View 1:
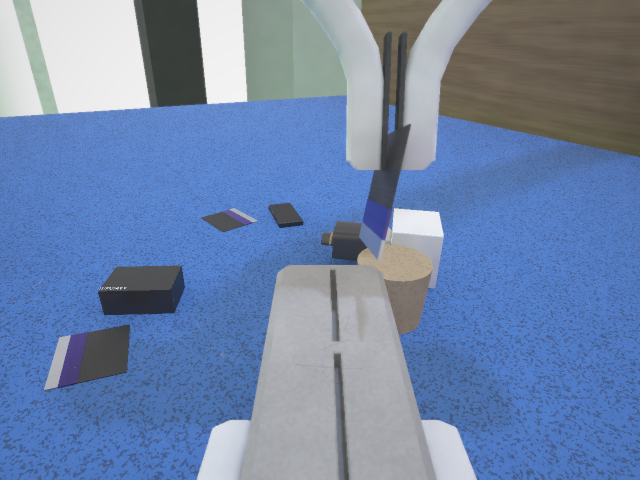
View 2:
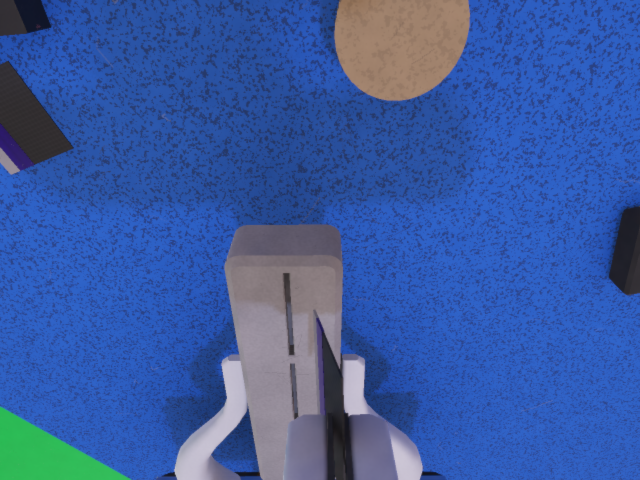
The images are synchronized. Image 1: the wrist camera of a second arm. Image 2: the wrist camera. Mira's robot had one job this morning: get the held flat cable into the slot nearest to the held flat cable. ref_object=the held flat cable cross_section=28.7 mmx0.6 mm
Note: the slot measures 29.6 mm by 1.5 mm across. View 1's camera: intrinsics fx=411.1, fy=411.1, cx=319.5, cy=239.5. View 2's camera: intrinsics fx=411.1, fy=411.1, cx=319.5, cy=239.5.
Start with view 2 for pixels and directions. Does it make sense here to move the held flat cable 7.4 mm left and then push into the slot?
Not yet. Tilt the held flat cable's rear end 10 degrees left and 18 degrees away from the camera, pivoting on its leading end. Then make that move, and slide it straight in.
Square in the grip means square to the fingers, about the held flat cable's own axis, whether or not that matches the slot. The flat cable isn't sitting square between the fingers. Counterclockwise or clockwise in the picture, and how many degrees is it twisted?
Counterclockwise, 2°
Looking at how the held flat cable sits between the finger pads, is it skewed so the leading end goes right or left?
Left
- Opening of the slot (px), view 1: x=334, y=300
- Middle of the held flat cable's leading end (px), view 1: x=368, y=247
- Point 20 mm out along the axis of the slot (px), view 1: x=335, y=225
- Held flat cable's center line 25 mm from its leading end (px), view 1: x=393, y=135
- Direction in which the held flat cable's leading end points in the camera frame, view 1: [-0.20, 0.97, 0.16]
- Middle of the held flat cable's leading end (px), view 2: x=316, y=365
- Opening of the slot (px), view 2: x=289, y=317
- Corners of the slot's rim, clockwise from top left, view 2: x=283, y=273, x=289, y=273, x=294, y=355, x=289, y=355
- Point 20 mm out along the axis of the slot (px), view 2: x=283, y=381
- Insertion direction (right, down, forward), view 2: [0.00, -0.56, 0.83]
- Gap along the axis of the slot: 14.9 mm
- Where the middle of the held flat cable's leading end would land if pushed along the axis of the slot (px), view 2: x=317, y=319
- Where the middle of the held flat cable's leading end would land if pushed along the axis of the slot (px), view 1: x=364, y=301
